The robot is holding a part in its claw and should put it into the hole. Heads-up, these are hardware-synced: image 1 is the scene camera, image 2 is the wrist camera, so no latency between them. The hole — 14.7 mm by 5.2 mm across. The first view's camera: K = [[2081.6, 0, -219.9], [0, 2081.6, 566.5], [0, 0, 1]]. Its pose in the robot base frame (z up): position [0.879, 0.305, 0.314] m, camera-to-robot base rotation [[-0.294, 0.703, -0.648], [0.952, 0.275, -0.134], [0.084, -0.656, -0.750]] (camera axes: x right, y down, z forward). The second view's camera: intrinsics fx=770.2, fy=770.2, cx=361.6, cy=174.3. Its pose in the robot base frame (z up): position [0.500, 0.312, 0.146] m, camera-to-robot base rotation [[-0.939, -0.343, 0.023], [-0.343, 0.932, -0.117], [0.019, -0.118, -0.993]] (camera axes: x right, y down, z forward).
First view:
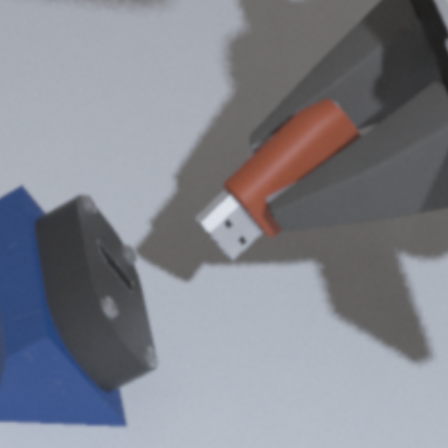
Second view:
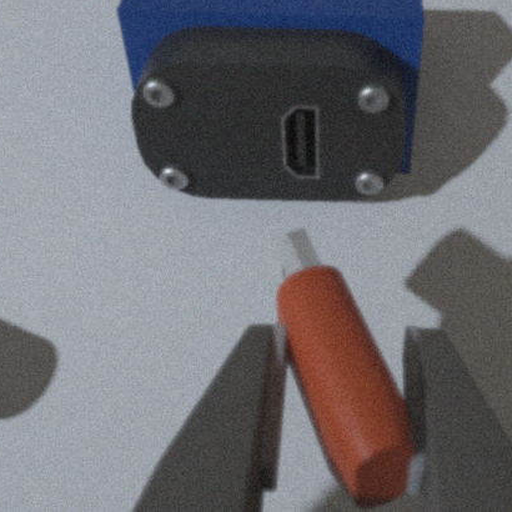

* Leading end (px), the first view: (215, 241)
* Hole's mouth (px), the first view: (116, 268)
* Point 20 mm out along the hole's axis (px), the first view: (197, 225)
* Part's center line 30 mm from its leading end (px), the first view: (320, 143)
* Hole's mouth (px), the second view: (300, 143)
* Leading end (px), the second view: (290, 264)
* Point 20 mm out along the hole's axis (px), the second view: (291, 229)
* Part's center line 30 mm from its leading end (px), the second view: (362, 428)
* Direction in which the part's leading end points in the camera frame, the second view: [-0.36, -0.60, 0.72]
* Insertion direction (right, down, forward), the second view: [0.01, -0.67, 0.74]
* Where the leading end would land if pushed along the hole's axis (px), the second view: (300, 171)
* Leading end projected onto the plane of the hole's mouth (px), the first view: (130, 287)

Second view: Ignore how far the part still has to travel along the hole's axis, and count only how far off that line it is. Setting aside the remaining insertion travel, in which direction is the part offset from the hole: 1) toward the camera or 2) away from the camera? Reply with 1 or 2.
2

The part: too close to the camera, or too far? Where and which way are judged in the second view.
Too far

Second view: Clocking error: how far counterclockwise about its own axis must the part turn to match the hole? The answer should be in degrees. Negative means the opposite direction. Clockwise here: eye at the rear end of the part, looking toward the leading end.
0

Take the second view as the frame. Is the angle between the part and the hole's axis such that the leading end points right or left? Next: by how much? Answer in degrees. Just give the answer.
Left, 21 degrees

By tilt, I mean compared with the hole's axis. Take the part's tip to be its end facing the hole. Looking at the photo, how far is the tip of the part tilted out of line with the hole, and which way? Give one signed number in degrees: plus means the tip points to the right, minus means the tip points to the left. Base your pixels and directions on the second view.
-21°

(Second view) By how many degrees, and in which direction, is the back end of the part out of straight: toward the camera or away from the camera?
5°, toward the camera

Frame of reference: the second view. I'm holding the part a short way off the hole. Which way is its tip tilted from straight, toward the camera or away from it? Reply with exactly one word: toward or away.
away

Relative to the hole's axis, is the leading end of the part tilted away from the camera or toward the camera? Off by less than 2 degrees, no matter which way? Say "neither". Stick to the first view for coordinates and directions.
Toward

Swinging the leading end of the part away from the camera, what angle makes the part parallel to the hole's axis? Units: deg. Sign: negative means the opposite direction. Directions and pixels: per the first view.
15

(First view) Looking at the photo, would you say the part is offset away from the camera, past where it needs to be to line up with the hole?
Yes

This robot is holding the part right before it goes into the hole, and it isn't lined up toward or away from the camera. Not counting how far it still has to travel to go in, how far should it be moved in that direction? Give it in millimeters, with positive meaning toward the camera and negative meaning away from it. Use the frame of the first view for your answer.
+3.9 mm

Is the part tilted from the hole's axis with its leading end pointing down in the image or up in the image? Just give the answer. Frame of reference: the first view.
Down
